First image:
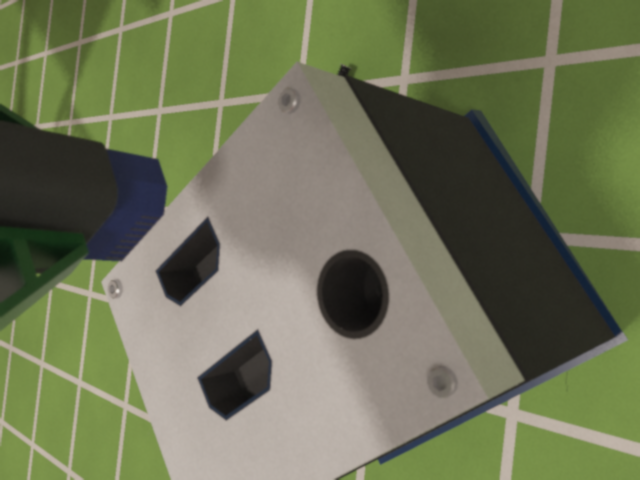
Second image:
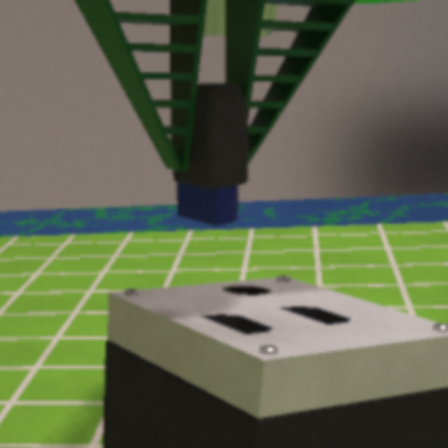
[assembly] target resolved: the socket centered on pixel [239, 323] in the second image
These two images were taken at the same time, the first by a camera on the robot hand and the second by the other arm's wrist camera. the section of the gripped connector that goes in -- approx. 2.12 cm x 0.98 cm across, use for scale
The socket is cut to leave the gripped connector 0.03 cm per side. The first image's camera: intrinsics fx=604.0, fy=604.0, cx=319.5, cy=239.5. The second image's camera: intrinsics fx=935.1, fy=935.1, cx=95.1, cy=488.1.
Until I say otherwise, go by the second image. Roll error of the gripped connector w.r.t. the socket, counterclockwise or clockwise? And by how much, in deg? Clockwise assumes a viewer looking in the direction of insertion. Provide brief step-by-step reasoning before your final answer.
Across its tip, its midline runs from (195, 221) to (223, 216)
Matched to the socket, that would run from (195, 221) to (223, 216)
So it's rolled about 0°
Final answer: 0°

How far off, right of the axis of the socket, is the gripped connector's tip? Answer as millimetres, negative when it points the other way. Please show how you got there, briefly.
Tip at (209, 219), socket at (239, 323)
Gap along the axis ≈ 26.4 mm
Pushed straight in, it lands at (203, 307)
Its miss has a component of 36.8 px left
Scale that way ≈ 3.38 px/mm
Offset = 36.8 / 3.38 = 10.9 mm
Final answer: -10.9

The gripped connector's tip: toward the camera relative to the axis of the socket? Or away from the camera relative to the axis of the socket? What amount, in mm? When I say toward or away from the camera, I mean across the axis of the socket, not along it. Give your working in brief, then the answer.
The second image: tip at (209, 219), socket at (239, 323)
The first image: tip at (136, 216), socket at (189, 266)
Let g be the gap along the axis, d the offset away from the second image's camera, and s the offset to the right in the second image
s ≈ -10.9 mm
In the second image it looks 29.8 mm out along the axis: 0.97 g + 0.24 d = 29.8
In the first image it looks 8.9 mm out along the axis: 0.78 g - 0.62 d + 0.05 s = 8.9
Solving: g = 26.3 mm, d = 17.9 mm
Final answer: 17.9 mm away

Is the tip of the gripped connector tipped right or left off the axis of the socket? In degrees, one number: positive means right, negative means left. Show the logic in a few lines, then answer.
Tip at (209, 219)
30 mm back along its center line: (209, 110)
If it were straight, that would be at (217, 109)
The difference has a component of 8.1 px left
At about 3.56 px/mm, that's 8.1 / 3.56 = 2.3 mm
Its tail end leans asin(2.3 / 30) = 4° that way, so its tip points right
Final answer: 4

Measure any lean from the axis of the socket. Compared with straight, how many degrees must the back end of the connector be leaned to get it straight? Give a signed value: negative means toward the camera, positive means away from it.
+3°
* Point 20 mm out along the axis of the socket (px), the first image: (112, 270)
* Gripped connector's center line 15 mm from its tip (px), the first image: (53, 207)
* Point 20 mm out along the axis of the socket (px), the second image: (245, 253)
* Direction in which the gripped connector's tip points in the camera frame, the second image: [0.06, 0.90, 0.44]
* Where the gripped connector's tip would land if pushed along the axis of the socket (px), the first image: (244, 220)
